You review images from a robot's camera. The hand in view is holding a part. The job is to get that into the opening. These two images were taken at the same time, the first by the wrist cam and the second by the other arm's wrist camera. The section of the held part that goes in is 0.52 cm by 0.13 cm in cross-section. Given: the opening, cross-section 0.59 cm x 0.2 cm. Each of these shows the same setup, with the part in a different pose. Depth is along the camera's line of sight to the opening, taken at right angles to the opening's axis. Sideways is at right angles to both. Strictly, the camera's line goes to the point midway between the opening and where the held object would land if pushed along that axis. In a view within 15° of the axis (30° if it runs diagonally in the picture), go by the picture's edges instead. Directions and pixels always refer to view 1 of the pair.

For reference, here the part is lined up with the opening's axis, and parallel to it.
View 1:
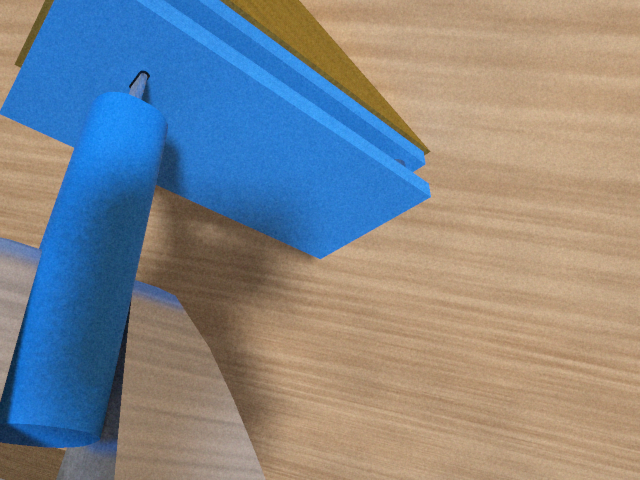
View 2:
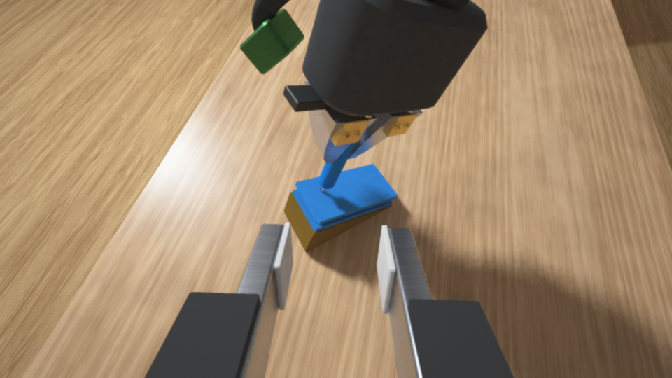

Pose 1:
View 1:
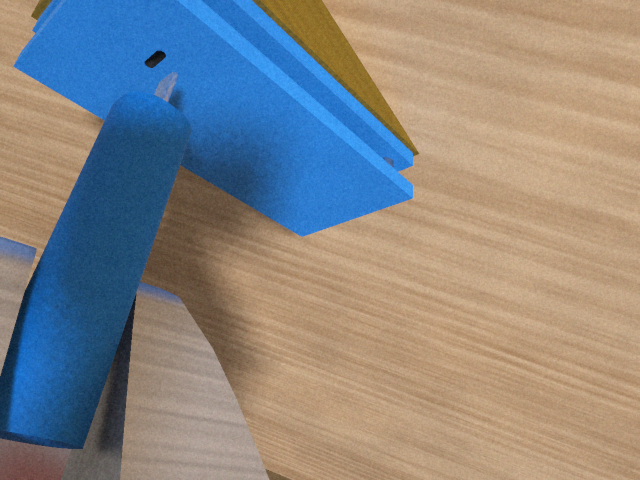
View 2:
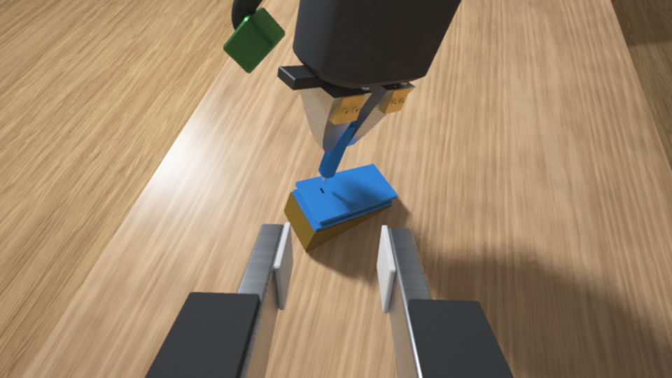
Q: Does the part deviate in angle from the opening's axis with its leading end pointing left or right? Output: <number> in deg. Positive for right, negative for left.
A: 3.0
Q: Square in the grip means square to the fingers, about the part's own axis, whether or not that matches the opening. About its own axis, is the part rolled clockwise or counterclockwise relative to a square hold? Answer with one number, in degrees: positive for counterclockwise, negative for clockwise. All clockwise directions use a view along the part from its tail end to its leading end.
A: -7.8
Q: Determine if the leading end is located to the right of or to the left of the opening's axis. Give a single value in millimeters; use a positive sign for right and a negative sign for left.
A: 3.4
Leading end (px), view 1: (169, 78)
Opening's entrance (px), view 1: (155, 59)
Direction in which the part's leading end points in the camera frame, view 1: [0.12, -0.85, 0.51]

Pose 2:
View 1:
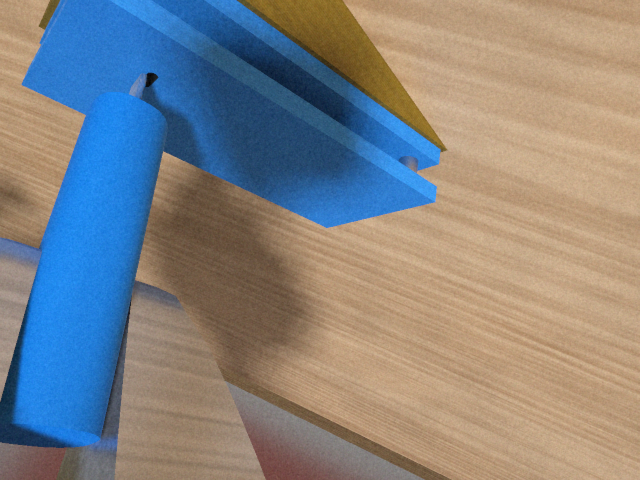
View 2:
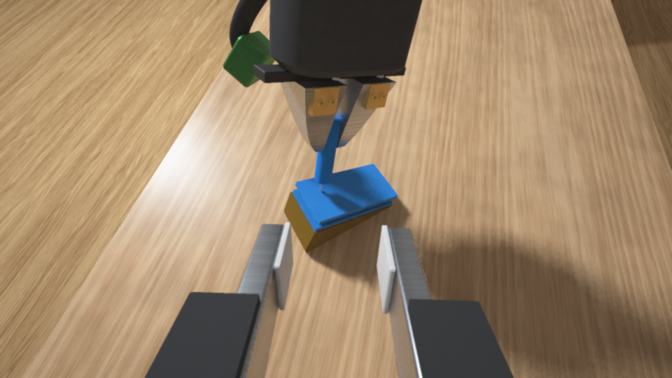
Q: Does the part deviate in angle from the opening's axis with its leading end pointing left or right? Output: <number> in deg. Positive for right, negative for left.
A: -2.0
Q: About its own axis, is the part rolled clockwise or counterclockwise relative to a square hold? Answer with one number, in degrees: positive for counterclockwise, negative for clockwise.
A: 0.0
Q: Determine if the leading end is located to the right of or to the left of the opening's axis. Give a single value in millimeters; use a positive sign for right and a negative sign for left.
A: -1.4
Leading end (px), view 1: (139, 81)
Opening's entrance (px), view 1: (148, 79)
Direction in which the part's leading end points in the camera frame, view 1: [-0.01, -0.84, 0.54]

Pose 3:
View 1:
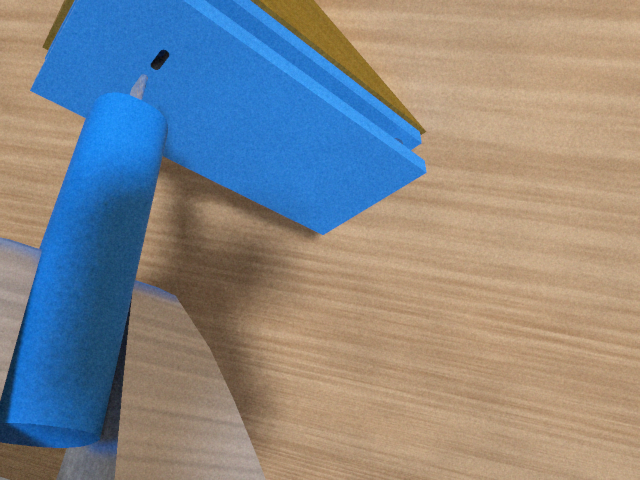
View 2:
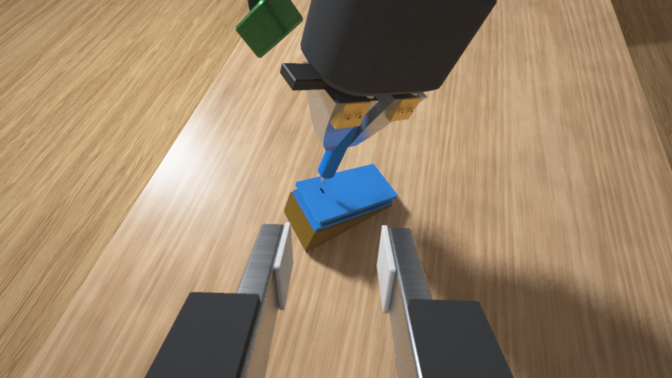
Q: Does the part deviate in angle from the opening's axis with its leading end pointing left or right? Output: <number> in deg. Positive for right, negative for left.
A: 0.1
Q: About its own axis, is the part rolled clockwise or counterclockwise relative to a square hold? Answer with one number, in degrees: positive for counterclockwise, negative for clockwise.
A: 0.6
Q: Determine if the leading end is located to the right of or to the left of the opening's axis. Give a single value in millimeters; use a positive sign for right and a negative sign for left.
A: -2.4
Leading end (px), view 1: (139, 82)
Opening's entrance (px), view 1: (159, 60)
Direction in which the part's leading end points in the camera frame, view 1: [-0.01, -0.84, 0.55]
